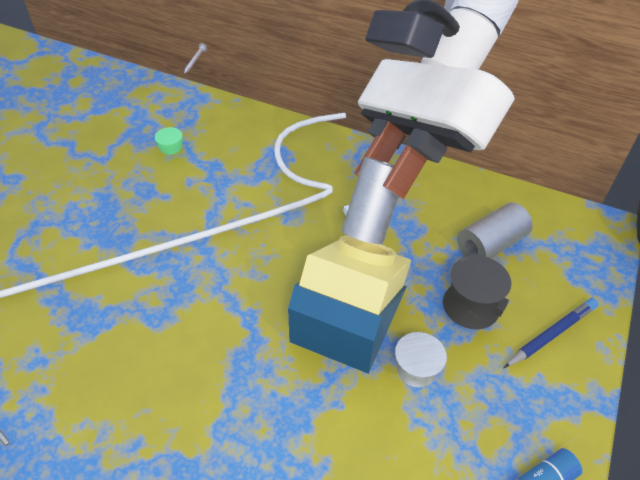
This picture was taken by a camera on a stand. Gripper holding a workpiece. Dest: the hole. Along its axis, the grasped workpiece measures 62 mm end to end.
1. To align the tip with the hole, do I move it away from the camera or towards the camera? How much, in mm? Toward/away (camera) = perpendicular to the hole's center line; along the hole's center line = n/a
Can't tell exactly from this view: somewhere between 6.0 mm away and 22.0 mm away. A closer look or another angle would help.
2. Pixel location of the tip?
[362, 236]
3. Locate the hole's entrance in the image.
[368, 245]
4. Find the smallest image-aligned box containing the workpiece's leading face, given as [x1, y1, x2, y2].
[341, 229, 383, 244]
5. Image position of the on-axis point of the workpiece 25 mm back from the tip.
[371, 207]
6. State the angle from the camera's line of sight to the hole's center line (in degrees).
78
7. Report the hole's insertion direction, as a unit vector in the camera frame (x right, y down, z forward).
[-0.26, 0.94, 0.23]
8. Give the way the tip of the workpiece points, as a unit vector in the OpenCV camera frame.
[-0.29, 0.94, 0.19]
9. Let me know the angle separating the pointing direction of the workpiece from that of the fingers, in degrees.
16
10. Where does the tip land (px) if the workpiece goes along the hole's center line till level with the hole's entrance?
[359, 245]
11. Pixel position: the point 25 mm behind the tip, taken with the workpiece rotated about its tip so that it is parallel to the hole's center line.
[370, 207]
